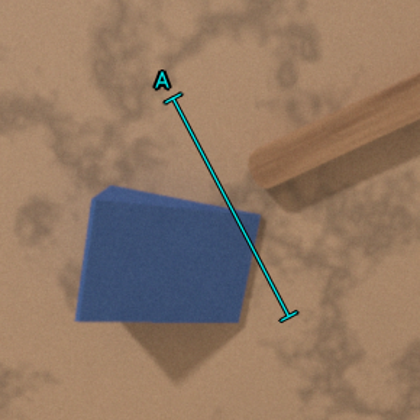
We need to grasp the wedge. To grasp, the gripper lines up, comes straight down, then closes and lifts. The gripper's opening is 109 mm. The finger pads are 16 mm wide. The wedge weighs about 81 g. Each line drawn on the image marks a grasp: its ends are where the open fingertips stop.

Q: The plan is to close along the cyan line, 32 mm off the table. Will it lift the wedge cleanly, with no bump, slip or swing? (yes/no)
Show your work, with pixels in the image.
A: Open fingertips: (173, 98) and (288, 316)
Way in: clear.
Between the pads: nothing. They close 20 mm short of it.
Answer: no
